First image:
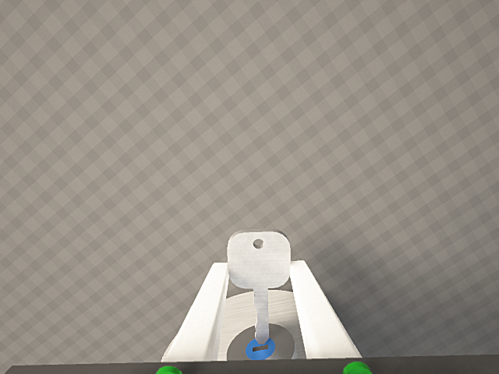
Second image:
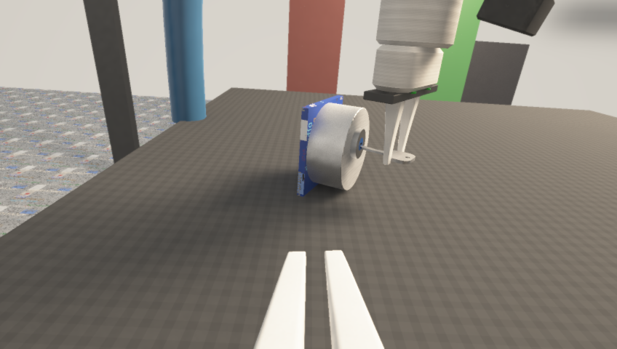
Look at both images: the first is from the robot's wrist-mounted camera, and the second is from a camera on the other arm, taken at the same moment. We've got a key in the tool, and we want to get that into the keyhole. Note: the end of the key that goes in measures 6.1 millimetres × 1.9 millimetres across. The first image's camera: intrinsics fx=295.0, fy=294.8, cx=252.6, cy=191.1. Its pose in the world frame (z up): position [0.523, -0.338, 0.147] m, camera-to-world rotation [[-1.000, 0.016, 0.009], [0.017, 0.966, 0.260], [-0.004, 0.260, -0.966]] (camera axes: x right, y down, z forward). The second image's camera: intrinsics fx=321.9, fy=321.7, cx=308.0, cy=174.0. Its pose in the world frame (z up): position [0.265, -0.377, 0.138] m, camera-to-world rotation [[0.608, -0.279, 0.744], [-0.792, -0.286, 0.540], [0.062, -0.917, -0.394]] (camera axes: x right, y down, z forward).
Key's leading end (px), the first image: (261, 342)
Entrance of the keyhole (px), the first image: (260, 348)
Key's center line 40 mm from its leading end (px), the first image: (258, 253)
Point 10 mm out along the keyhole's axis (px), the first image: (254, 327)
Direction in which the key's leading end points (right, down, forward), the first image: [0.03, 0.96, 0.26]
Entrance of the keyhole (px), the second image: (360, 144)
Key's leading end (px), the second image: (360, 146)
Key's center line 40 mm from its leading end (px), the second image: (402, 157)
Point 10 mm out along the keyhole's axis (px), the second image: (371, 146)
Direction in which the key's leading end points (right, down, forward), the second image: [-0.80, -0.28, 0.53]
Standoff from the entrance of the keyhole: 0.0 cm
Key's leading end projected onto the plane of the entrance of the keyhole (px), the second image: (360, 146)
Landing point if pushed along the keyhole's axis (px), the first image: (261, 343)
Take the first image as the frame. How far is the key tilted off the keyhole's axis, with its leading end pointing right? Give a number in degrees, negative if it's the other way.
-10
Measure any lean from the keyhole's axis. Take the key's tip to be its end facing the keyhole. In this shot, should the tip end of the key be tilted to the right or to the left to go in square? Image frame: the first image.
It should be tilted to the right.
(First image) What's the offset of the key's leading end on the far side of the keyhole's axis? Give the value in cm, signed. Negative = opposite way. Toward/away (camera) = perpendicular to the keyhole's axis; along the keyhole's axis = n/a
0.2
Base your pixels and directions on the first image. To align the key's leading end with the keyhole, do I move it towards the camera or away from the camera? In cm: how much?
Towards, 0.2 cm
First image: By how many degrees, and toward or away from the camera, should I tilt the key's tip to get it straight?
2 degrees, toward the camera.
